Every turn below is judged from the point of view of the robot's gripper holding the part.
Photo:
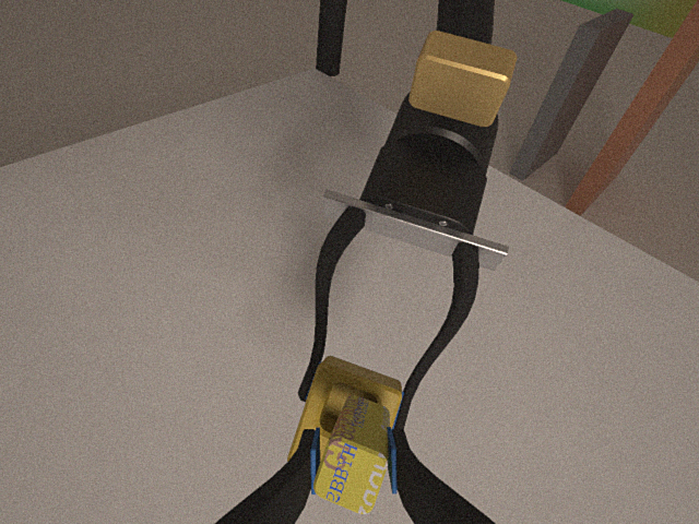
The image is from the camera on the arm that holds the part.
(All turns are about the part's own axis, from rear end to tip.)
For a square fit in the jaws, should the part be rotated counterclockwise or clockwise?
Counterclockwise

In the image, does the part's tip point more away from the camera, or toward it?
Away
